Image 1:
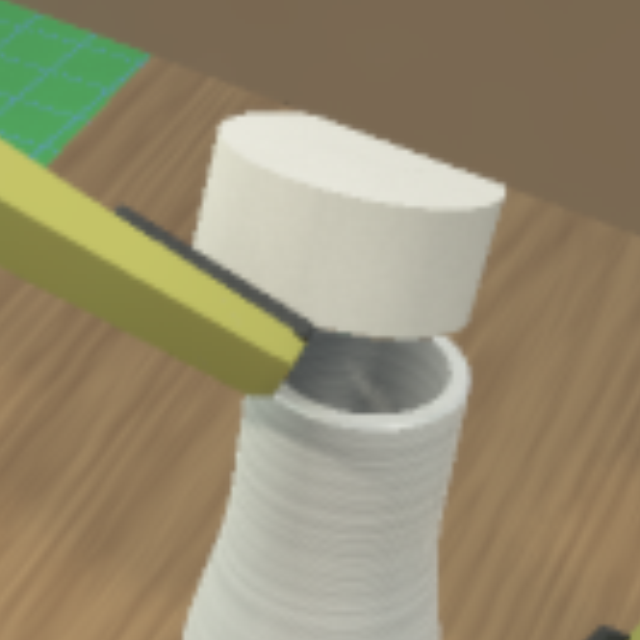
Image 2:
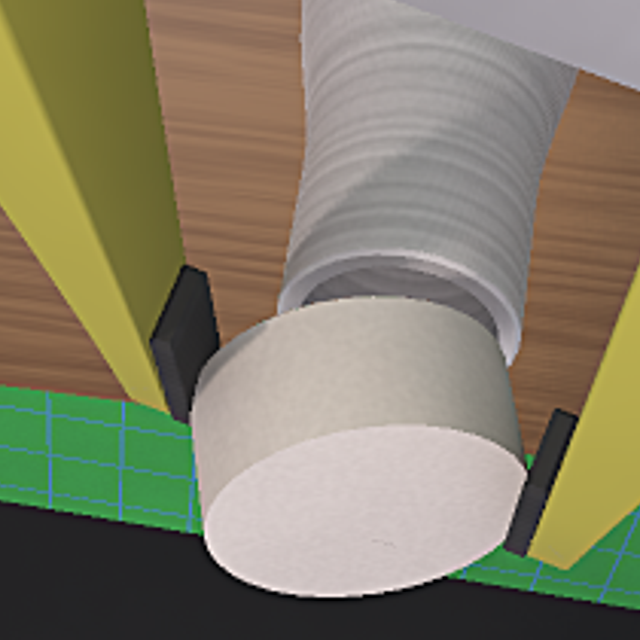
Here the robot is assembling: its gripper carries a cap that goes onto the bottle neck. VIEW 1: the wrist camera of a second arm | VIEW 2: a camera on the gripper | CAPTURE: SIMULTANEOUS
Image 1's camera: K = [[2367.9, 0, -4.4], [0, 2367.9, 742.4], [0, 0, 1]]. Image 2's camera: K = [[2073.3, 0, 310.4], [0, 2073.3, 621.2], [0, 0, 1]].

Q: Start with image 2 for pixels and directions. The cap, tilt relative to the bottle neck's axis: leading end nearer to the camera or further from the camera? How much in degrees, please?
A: 1 degree nearer
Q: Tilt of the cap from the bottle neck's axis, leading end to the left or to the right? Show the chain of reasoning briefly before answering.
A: Leading end at [348, 390]
10 mm back along its center line: [363, 489]
If it were straight, that would be at [332, 487]
The difference has a component of 31.0 px to the right
At about 11.86 px/mm, that's 31.0 / 11.86 = 2.6 mm
Its back end leans asin(2.6 / 10) = 15° that way, so its leading end points to the left
Answer: Left
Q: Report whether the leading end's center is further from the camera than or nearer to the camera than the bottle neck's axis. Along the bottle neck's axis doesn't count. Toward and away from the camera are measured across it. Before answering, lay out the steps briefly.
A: Image 2: leading end at [348, 390], bottle neck at [397, 331]
Image 1: leading end at [329, 286], bottle neck at [360, 362]
Let g be the gap along the axis, d the offset away from image 2's camera, and s the offset to the right in image 2
s ≈ -3.6 mm
In image 2 it looks 5.6 mm out along the axis: 0.8 g + 0.6 d + 0.01 s = 5.6
In image 1 it looks -4.3 mm across the axis (right is positive): 0.96 d + 0.27 s = -4.3
Solving: g = 9.6 mm, d = -3.5 mm
Answer: Nearer
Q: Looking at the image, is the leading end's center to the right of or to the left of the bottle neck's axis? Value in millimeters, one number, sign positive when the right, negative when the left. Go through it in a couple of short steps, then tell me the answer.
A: Leading end at [348, 390], bottle neck at [397, 331]
Gap along the axis ≈ 9.7 mm
Pushed straight on, it lands at [362, 302]
Its miss has a component of 39.7 px to the left
Scale that way ≈ 11.17 px/mm
Offset = 39.7 / 11.17 = 3.6 mm
Answer: -3.6
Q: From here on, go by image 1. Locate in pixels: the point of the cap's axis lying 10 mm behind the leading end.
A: [354, 186]
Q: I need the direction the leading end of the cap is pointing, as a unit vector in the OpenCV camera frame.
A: [-0.17, 0.85, 0.49]
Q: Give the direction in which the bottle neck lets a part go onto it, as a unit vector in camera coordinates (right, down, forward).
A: [-0.04, 0.73, 0.68]
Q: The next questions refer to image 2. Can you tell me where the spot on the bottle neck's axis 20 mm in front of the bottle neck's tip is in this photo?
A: [370, 518]
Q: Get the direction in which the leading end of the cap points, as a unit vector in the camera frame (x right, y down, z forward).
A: [-0.12, -0.88, 0.46]
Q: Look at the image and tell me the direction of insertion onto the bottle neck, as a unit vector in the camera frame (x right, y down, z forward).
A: [0.14, -0.86, 0.48]
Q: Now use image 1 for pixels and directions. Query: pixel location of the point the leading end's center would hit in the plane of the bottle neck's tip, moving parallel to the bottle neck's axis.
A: [316, 369]
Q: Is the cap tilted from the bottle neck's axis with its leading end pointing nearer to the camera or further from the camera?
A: Nearer
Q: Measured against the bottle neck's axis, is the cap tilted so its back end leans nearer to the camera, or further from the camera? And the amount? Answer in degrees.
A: 14 degrees further
